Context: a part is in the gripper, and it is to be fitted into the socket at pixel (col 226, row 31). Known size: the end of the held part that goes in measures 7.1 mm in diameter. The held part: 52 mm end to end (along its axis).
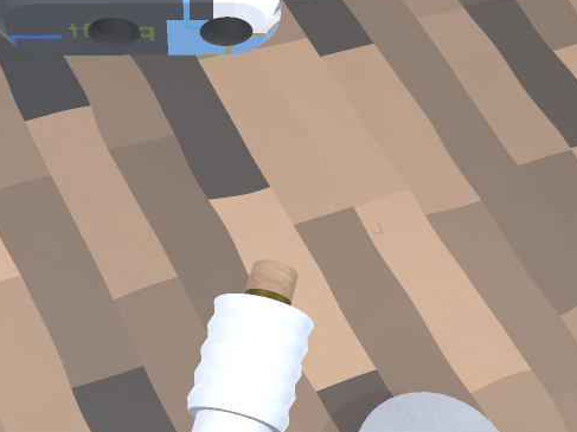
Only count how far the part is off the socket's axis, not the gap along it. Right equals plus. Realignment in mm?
-7 mm
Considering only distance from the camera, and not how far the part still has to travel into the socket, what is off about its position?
It is too far from the camera
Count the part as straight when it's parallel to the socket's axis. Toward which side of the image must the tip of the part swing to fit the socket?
Left
